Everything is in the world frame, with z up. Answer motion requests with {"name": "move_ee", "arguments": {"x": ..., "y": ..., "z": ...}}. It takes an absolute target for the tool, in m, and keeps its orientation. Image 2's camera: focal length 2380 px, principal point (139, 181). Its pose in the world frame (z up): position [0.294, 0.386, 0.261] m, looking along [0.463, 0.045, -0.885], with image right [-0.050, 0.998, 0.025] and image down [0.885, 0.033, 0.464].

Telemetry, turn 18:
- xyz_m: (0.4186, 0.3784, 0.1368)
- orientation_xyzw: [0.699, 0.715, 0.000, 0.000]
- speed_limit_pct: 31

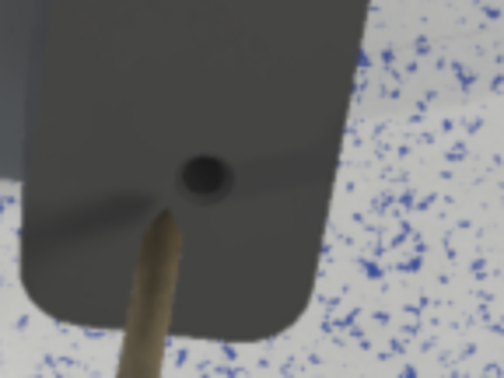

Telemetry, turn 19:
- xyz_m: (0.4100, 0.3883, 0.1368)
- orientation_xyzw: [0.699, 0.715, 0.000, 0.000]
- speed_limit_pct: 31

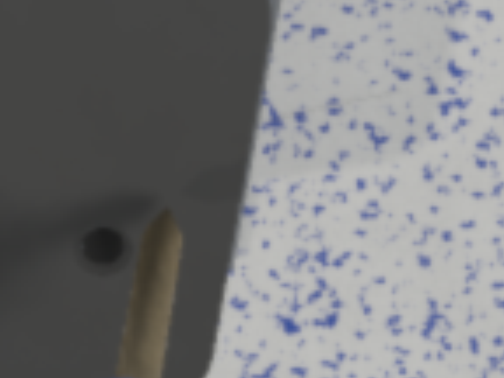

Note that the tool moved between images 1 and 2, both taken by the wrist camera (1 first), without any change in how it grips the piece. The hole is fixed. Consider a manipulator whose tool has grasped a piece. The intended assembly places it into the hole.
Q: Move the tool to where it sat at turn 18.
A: {"name": "move_ee", "arguments": {"x": 0.4186, "y": 0.3784, "z": 0.1368}}
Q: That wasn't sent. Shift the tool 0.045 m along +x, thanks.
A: {"name": "move_ee", "arguments": {"x": 0.4550, "y": 0.3883, "z": 0.1368}}
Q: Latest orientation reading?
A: [0.699, 0.715, 0.000, 0.000]
